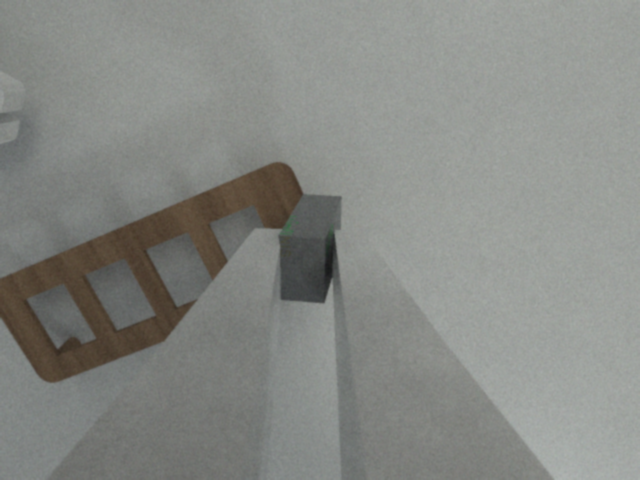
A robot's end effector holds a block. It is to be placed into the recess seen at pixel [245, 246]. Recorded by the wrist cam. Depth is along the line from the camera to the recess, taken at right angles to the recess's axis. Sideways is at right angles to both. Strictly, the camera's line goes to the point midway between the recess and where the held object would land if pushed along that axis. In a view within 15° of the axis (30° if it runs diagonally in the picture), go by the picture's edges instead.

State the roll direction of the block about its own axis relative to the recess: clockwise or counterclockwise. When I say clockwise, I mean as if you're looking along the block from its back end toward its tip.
Clockwise
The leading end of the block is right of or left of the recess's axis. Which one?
Right
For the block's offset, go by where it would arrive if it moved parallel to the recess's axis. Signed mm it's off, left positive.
-17.8 mm
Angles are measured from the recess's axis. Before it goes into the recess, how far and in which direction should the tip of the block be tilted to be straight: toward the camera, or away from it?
7° away from the camera
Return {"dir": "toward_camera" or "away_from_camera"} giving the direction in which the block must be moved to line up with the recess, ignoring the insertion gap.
{"dir": "away_from_camera"}
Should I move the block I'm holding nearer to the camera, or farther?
I should move it farther.
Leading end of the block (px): (322, 223)
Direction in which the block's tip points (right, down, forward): [0.15, -0.37, 0.92]
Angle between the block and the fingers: 10 deg
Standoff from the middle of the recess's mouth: 10.1 mm
